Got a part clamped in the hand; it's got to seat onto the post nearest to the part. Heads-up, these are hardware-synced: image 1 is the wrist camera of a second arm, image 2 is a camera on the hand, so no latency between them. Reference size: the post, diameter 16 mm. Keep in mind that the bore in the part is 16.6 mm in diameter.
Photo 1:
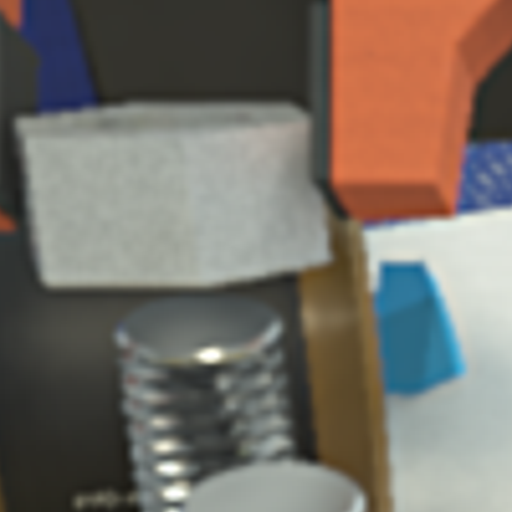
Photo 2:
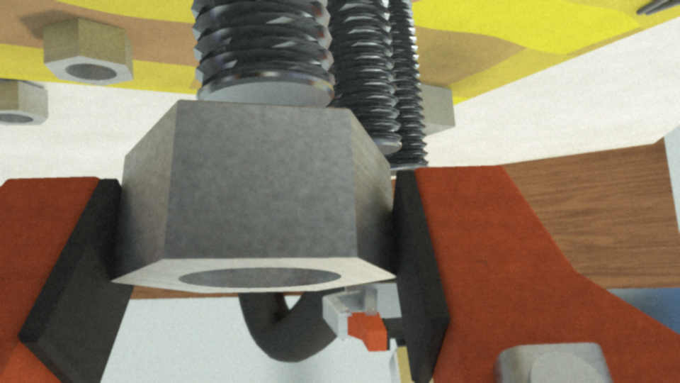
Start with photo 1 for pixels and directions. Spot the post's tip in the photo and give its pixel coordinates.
[199, 322]

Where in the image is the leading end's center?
[181, 262]

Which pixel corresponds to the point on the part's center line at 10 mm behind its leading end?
[168, 158]

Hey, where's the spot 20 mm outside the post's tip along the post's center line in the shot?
[172, 126]

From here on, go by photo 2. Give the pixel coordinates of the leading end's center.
[264, 158]

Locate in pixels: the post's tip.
[268, 103]

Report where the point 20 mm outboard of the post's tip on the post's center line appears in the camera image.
[280, 279]

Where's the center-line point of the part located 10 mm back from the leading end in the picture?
[262, 245]

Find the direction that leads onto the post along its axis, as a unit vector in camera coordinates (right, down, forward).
[-0.09, -0.99, 0.10]

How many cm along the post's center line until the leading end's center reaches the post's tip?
0.63 cm

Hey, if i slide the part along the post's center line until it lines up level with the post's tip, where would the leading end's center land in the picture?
[260, 104]

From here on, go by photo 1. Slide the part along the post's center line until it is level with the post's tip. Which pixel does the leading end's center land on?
[189, 322]

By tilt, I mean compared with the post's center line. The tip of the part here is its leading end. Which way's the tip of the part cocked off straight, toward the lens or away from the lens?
Toward

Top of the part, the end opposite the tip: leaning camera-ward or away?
Away

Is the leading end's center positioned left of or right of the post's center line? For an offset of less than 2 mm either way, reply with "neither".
neither

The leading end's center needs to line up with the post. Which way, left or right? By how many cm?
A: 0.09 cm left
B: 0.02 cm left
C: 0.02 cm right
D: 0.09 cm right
D

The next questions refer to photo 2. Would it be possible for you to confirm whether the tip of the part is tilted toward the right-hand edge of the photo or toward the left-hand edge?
It is tilted toward the right-hand edge.

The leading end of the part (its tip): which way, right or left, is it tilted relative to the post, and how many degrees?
Right, 4.5°
